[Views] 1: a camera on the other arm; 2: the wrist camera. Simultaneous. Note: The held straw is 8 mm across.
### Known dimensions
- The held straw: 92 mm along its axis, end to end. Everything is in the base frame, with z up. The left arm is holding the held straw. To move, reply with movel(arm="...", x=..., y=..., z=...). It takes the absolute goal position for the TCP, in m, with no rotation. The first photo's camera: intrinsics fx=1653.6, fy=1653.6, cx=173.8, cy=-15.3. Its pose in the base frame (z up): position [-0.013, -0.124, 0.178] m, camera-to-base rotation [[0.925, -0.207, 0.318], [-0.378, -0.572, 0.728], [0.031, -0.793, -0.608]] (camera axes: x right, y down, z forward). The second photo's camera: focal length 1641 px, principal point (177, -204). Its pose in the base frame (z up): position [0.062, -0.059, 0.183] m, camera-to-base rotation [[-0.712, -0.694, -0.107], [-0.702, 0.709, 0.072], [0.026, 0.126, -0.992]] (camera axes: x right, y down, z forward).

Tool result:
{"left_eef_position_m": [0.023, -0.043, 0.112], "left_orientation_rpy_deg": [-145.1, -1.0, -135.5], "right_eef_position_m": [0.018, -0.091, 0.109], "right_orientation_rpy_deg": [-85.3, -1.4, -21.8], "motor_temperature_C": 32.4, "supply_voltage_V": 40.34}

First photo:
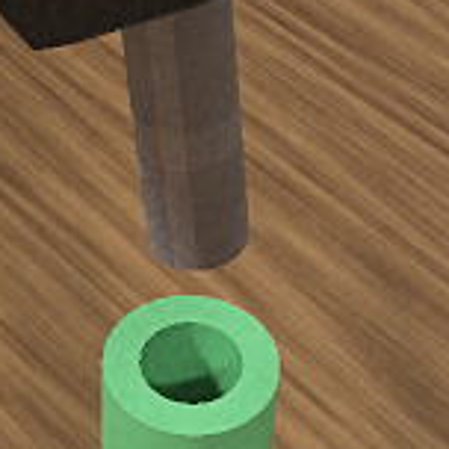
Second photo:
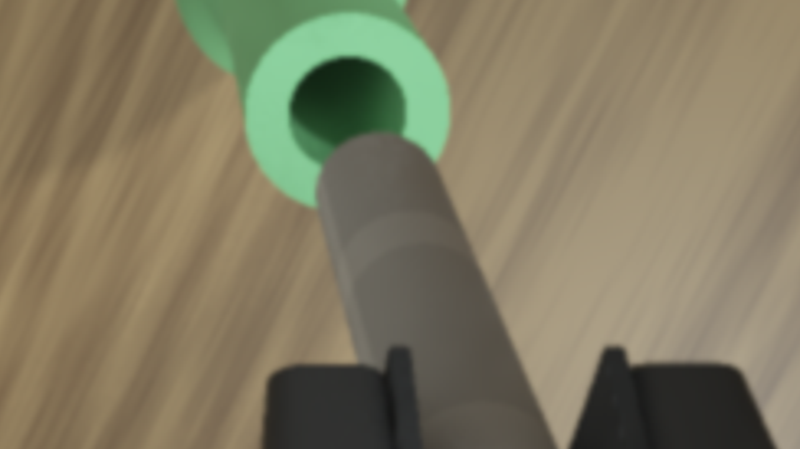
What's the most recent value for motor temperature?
32.4 C

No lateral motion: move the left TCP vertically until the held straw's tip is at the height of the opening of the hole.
movel(arm="left", x=0.023, y=-0.043, z=0.097)
